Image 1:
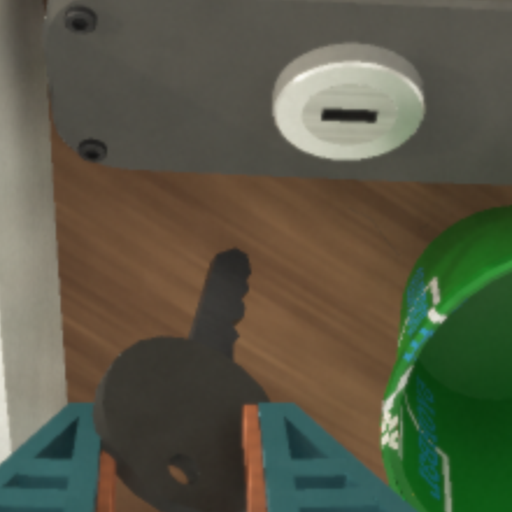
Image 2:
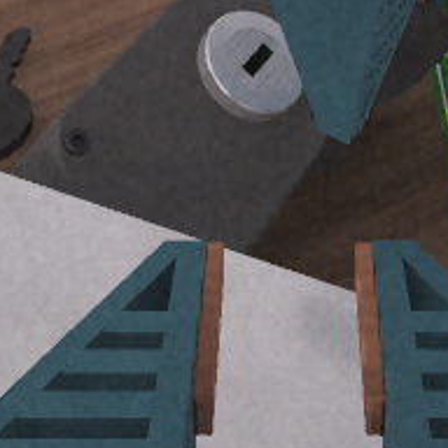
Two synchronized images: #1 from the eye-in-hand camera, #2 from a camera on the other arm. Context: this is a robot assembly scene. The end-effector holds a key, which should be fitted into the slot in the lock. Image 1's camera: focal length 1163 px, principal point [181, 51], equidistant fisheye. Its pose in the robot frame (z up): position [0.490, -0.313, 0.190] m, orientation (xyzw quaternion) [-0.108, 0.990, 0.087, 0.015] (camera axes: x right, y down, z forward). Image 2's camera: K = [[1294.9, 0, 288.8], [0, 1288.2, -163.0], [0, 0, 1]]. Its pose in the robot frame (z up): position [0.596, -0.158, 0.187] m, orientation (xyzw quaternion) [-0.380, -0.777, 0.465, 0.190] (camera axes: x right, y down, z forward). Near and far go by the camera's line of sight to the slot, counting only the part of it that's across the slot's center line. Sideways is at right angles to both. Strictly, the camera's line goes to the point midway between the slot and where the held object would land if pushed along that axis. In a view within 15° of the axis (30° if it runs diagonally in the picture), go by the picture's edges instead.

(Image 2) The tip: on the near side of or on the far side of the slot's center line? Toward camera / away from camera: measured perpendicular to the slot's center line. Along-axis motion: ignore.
Near side
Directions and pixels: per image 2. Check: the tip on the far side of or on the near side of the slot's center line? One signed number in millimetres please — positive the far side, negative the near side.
-10.9
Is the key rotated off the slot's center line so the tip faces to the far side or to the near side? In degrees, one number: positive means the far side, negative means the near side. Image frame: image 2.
11
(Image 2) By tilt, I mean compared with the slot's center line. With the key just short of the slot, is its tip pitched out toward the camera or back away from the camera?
Back away from the camera
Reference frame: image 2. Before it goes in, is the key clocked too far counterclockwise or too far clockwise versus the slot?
clockwise
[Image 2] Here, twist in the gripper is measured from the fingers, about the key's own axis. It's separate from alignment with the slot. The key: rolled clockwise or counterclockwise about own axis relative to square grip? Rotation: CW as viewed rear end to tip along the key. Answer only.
Clockwise
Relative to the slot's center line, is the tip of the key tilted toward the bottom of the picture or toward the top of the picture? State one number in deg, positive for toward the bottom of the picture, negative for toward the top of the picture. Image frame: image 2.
14
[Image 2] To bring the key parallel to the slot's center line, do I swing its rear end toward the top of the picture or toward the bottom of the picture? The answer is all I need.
Down
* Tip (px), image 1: [238, 254]
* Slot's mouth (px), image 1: [349, 115]
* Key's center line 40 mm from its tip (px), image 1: [177, 478]
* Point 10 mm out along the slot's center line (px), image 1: [351, 176]
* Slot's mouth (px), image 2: [257, 59]
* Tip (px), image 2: [330, 167]
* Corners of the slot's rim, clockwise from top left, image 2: [263, 42], [273, 53], [252, 77], [241, 67]
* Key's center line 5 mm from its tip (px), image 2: [337, 152]
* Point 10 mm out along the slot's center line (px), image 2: [284, 33]
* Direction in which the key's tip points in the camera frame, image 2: [-0.19, 0.65, 0.74]
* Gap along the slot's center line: 9.7 mm
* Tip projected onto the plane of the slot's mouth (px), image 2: [301, 189]
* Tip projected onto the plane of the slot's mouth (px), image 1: [240, 198]
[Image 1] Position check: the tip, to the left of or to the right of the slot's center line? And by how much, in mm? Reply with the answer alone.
Left, 15.1 mm
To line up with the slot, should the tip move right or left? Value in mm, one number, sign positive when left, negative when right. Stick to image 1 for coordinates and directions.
-15.1
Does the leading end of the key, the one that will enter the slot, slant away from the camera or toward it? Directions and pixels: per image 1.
away
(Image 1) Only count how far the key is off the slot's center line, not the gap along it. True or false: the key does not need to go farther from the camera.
True
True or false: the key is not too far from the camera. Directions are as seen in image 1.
False
